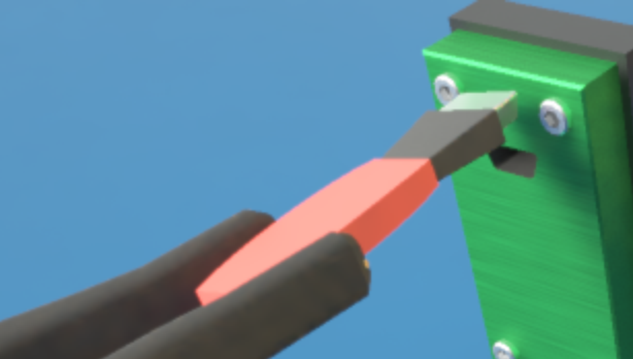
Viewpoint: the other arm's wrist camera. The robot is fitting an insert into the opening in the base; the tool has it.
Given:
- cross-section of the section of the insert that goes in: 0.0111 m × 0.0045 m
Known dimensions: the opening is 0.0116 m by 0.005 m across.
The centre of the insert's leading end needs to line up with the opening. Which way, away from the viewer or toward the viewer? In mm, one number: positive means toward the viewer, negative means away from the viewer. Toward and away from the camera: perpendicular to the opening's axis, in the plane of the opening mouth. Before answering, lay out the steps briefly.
Tip at [493, 105], opening at [511, 160]
Gap along the axis ≈ 4.4 mm
Pushed straight in, it lands at [511, 93]
Its miss has a component of 36.5 px toward the viewer
Scale that way ≈ 4.02 px/mm
Offset = 36.5 / 4.02 = 9.1 mm
So: -9.1

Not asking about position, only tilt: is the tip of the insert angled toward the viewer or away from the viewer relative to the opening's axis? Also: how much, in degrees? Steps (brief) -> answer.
Tip at [493, 105]
30 mm back along its center line: [378, 193]
If it were straight, that would be at [359, 193]
The difference has a component of 13.8 px toward the viewer
At about 3.93 px/mm, that's 13.8 / 3.93 = 3.5 mm
Its back end leans asin(3.5 / 30) = 7° that way, so its tip points away from the viewer
So: away, 7°

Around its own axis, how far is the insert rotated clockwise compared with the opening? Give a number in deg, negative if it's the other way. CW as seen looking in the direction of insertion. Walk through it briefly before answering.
Across its tip, its midline runs from [489, 92] to [497, 118]
Matched to the opening, that would run from [491, 92] to [495, 118]
So it's rolled about 10° anticlockwise
So: -10

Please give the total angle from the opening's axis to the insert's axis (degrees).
7°

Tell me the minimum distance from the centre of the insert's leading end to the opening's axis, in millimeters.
12.5 mm
